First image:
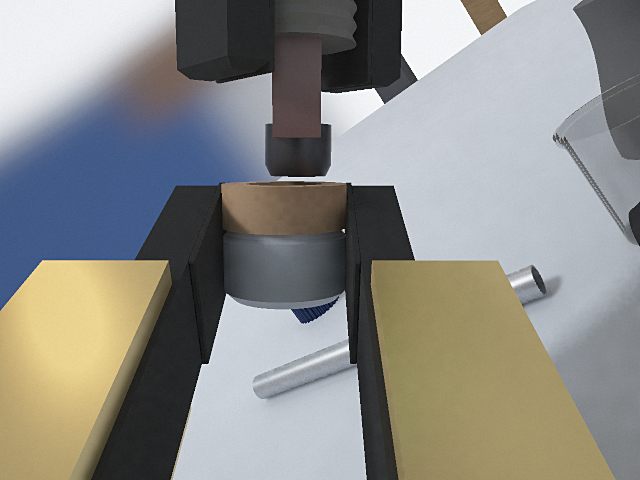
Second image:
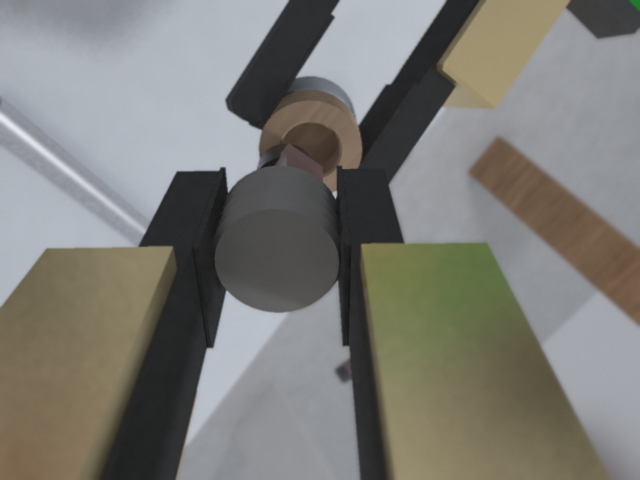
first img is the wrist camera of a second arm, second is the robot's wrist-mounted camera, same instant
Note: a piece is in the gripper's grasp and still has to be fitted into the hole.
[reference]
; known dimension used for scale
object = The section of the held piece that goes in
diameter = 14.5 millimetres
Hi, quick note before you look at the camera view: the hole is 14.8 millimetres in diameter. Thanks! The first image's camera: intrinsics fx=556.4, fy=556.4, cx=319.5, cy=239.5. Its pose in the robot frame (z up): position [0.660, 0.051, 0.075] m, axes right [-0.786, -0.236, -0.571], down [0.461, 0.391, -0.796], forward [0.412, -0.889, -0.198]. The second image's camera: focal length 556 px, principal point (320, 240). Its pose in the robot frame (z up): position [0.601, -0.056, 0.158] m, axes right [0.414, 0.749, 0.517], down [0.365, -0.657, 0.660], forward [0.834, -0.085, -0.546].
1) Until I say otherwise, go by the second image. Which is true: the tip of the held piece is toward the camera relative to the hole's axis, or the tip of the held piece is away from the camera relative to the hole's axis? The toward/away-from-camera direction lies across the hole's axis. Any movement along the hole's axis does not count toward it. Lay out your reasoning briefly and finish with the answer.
The second image: tip at (286, 167), hole at (310, 151)
The first image: tip at (298, 175), hole at (284, 183)
Let g be the gap along the axis, d the offset away from the second image's camera, and s the offset to the right in the second image
s ≈ -5.8 mm
In the second image it looks 4.0 mm out along the axis: 0.38 g + 0.92 d + 0.05 s = 4.0
In the first image it looks 1.7 mm out along the axis: 1.0 g + 0.04 d - 0.02 s = 1.7
Solving: g = 1.4 mm, d = 4.1 mm
Answer: away
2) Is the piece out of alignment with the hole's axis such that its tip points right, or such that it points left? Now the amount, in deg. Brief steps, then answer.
Tip at (286, 167)
30 mm back along its center line: (280, 225)
If it were straight, that would be at (281, 226)
The difference has a component of 0.6 px left
At about 4.86 px/mm, that's 0.6 / 4.86 = 0.1 mm
Its rear end leans asin(0.1 / 30) = 0° that way
Answer: 0 degrees
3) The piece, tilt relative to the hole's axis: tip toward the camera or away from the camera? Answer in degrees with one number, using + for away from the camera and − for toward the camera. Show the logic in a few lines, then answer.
Tip at (286, 167)
30 mm back along its center line: (280, 225)
If it were straight, that would be at (281, 226)
The difference has a component of 0.7 px toward the camera
At about 4.2 px/mm, that's 0.7 / 4.2 = 0.2 mm
Its rear end leans asin(0.2 / 30) = 0° that way
Answer: 0
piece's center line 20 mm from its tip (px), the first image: (298, 82)
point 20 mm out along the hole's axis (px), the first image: (283, 85)
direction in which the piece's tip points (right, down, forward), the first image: [-0.01, 0.99, 0.15]
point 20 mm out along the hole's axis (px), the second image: (310, 186)
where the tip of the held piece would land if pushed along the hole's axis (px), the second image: (286, 165)
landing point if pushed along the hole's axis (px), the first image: (298, 182)
